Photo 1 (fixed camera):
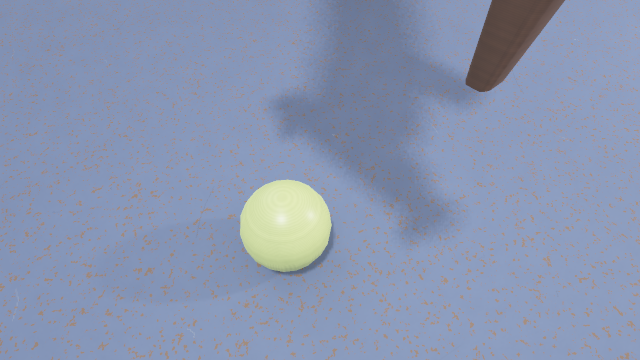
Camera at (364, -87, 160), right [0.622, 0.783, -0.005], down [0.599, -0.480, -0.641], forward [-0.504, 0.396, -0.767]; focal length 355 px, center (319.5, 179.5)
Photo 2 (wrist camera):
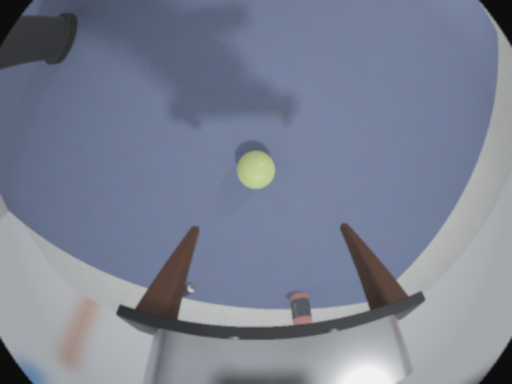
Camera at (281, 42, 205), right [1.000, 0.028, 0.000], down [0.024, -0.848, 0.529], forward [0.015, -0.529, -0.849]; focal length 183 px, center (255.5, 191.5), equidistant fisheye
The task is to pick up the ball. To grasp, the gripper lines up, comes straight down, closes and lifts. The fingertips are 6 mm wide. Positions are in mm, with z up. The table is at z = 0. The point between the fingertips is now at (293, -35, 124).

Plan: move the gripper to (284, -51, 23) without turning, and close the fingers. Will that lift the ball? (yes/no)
yes

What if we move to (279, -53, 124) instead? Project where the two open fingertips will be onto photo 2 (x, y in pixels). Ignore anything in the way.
(185, 245) and (315, 244)

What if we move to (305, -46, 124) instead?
(219, 241) and (350, 236)
